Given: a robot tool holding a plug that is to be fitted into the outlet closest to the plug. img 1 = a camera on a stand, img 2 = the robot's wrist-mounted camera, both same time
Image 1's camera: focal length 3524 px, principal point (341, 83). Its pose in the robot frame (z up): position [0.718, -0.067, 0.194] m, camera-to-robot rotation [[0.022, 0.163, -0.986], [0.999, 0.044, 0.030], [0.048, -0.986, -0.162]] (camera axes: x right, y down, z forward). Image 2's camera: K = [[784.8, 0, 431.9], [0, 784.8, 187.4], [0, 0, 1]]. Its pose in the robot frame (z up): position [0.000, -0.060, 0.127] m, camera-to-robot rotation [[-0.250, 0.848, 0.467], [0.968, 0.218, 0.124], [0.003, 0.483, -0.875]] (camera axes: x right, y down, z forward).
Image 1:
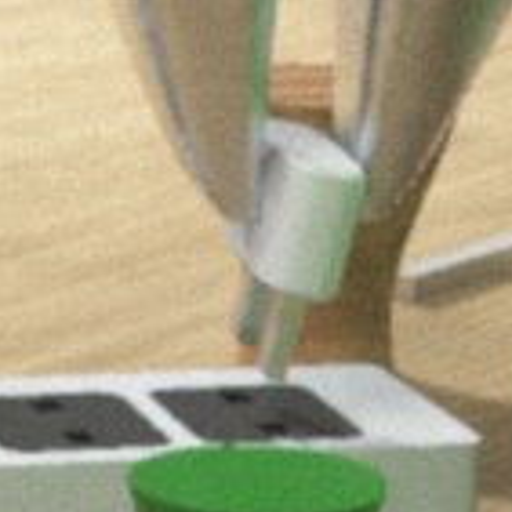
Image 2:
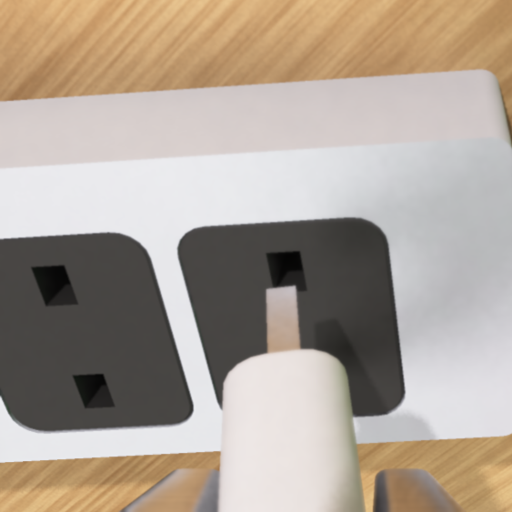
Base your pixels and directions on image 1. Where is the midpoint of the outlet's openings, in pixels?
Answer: (254, 412)
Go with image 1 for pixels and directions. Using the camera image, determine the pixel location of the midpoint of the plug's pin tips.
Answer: (256, 357)
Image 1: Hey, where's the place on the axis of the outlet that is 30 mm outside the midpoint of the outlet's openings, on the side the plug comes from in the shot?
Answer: (261, 254)
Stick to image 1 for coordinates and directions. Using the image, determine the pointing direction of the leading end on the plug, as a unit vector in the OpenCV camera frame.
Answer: [-0.24, 0.96, 0.17]
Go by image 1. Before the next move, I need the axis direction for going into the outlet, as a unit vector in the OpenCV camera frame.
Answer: [-0.05, 0.99, 0.16]
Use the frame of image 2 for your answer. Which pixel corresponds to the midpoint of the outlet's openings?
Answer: (297, 328)
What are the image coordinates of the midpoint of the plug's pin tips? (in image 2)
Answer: (289, 359)
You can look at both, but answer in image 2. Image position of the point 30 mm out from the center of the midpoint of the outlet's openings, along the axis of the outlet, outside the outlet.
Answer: (263, 477)
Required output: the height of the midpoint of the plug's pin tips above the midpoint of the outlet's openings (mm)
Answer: 10.0 mm
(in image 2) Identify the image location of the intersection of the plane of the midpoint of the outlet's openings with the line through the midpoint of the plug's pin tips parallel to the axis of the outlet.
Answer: (299, 317)
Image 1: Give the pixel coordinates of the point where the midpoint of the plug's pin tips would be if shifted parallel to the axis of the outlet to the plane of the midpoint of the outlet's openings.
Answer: (253, 409)
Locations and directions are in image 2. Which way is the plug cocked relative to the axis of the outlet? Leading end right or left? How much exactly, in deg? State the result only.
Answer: Left, 11.3 deg
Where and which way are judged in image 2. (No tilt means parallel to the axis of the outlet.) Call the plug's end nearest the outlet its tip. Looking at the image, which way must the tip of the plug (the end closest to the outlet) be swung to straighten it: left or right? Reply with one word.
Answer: right
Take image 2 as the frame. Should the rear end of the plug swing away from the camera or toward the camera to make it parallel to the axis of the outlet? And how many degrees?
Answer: Toward, 0.7 deg
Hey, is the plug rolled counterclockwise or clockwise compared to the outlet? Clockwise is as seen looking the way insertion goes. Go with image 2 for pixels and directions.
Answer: Clockwise
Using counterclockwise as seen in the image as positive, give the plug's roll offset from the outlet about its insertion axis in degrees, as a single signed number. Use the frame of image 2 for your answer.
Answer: -4.1
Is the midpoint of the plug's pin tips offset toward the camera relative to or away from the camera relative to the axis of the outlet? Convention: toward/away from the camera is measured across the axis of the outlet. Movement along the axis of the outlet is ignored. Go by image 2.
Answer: Toward
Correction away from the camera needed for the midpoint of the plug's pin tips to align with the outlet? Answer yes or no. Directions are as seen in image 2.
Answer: Yes
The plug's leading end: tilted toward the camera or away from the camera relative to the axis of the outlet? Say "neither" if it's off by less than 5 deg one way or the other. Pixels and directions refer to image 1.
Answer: neither
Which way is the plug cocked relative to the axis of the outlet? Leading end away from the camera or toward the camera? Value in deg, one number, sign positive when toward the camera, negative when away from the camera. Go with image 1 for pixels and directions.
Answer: -0.7
